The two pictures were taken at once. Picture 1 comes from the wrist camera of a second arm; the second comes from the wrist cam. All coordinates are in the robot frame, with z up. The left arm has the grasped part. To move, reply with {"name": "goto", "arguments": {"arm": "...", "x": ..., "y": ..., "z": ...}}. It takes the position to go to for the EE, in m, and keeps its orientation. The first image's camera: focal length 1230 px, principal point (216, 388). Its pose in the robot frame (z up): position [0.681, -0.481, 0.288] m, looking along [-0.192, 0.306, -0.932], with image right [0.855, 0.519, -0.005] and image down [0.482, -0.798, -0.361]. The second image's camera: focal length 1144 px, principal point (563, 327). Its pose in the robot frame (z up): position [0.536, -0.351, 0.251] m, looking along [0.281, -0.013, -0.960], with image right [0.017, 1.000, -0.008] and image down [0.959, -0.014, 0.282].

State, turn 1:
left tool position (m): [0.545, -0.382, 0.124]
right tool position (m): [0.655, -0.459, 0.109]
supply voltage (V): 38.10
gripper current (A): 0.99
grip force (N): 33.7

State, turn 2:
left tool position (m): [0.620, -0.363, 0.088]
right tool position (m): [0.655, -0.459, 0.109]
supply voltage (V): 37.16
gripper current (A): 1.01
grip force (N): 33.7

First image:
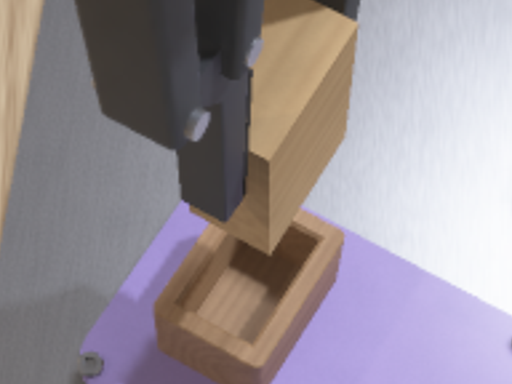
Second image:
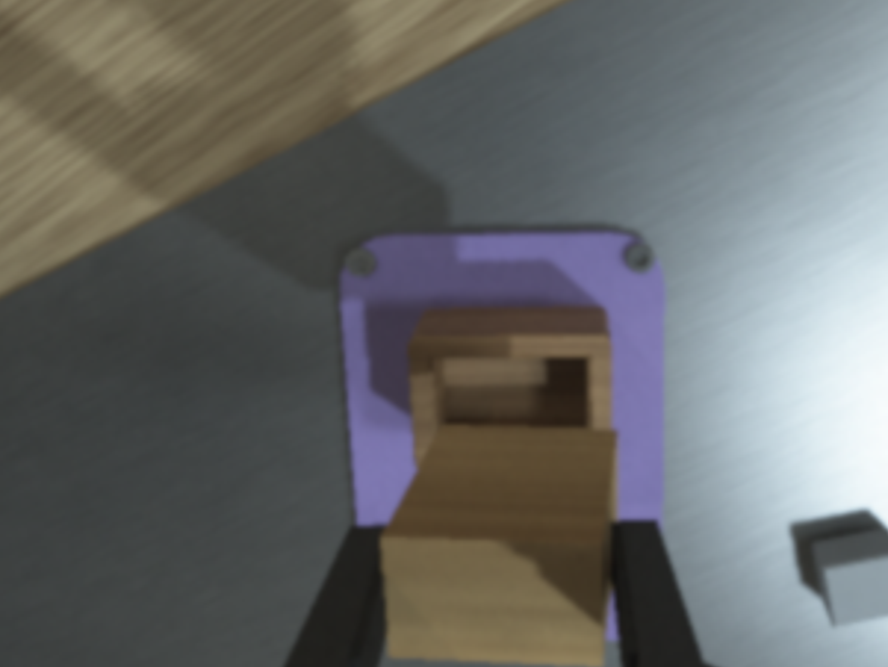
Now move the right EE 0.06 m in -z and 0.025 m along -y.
{"name": "goto", "arguments": {"arm": "right", "x": 0.655, "y": -0.484, "z": 0.049}}
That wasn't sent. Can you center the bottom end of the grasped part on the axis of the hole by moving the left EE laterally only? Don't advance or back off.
{"name": "goto", "arguments": {"arm": "left", "x": 0.620, "y": -0.368, "z": 0.088}}
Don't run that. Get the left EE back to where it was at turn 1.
{"name": "goto", "arguments": {"arm": "left", "x": 0.545, "y": -0.382, "z": 0.124}}
